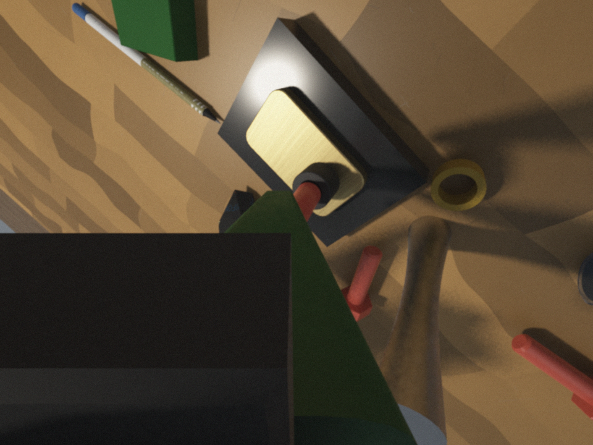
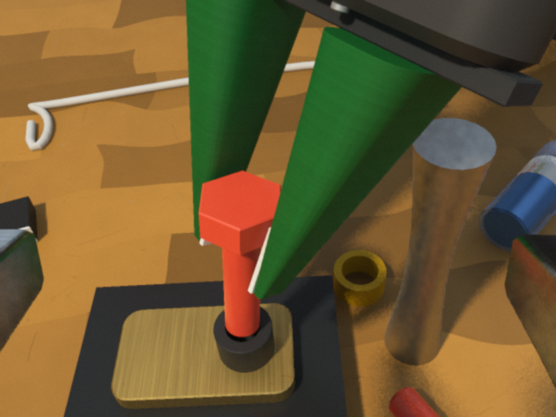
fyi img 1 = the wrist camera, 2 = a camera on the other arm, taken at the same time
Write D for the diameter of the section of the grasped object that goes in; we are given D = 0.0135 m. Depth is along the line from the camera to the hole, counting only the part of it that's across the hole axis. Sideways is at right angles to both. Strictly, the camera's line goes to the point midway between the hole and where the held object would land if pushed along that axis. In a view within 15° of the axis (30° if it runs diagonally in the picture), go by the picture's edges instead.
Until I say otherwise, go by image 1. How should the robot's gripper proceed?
Tilt the grasped object's tail end 6 degrees left and 4 degrees to the far side, pivoting on its tip. Then push it straight in.
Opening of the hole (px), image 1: [310, 191]
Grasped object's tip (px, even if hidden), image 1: [309, 192]
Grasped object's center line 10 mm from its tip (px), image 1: [304, 200]
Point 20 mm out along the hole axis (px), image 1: [294, 208]
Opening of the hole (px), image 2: [242, 326]
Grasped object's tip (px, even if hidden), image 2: [242, 325]
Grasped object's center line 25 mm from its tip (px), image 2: [242, 283]
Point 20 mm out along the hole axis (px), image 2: [237, 297]
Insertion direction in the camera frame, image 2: [0.06, 0.70, 0.72]
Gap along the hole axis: 0.8 mm
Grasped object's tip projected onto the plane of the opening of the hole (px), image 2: [242, 326]
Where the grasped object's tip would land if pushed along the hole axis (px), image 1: [310, 191]
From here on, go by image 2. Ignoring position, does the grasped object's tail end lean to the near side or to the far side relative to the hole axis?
Far side
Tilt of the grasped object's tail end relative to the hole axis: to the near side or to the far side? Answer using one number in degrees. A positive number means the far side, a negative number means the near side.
4
